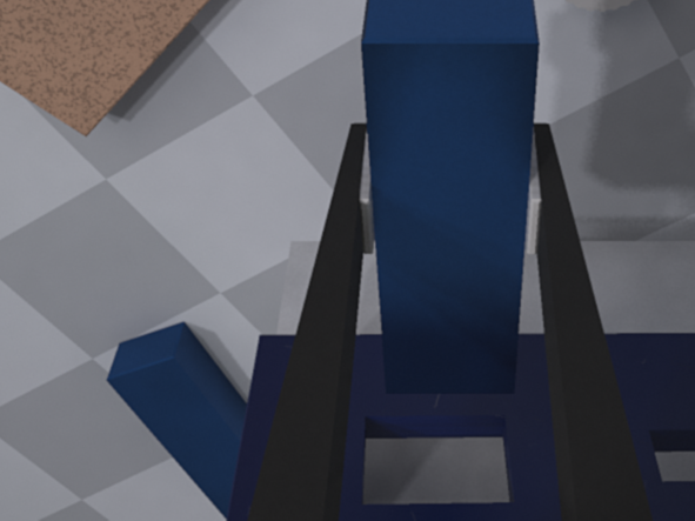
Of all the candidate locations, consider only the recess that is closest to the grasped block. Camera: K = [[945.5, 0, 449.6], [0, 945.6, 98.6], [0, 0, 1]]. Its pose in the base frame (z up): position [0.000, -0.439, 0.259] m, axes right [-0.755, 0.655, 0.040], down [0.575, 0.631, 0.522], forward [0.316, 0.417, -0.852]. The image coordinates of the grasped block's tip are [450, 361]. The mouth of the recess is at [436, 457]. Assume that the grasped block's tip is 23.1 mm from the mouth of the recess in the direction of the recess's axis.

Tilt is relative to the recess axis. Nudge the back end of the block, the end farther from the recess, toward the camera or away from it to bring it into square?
Away from it
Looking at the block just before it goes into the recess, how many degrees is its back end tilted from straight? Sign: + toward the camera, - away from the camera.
+7°
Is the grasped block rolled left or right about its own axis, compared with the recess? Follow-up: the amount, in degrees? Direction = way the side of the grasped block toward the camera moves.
left, 2°
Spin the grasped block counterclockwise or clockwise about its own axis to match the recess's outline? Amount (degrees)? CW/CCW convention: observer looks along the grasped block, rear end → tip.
counterclockwise, 2°
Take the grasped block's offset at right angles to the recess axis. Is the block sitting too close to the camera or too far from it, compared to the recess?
Too far
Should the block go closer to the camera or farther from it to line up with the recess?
Closer
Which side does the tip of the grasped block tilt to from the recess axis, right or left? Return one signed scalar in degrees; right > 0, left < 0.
2
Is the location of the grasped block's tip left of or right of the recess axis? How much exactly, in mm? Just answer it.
right, 2 mm
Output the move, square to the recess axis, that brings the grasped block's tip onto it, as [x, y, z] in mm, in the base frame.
[1.7, -1.6, 6.0]
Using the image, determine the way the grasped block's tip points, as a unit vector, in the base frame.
[0.65, 0.75, -0.12]
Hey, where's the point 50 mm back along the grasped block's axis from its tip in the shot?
[450, 188]
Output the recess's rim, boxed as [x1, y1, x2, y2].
[361, 415, 514, 504]
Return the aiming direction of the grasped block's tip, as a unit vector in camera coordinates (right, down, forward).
[0.00, 0.78, 0.62]
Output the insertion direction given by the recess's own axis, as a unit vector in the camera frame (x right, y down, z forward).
[-0.03, 0.85, 0.52]
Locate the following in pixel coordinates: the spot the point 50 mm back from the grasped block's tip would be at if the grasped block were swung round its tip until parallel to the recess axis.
[459, 166]
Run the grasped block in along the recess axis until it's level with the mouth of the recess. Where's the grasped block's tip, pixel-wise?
[446, 434]
